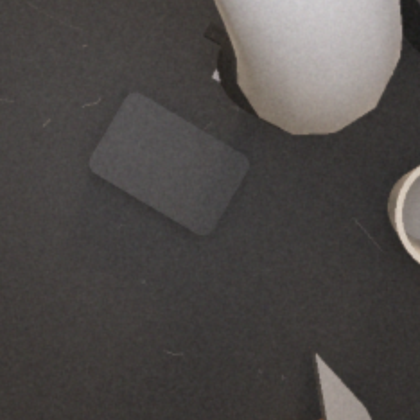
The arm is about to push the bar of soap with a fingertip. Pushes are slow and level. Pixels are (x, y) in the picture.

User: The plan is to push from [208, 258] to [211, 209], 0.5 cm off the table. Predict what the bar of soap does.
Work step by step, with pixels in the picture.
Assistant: In the picture, it goes mostly up.
The center of mass is at [168, 163].
The push's line passes right of the center of mass.
Pushing up, right of the center of mass, turns it counterclockwise.
Answer: It slides, and turns counterclockwise by about 15° (seen from above).
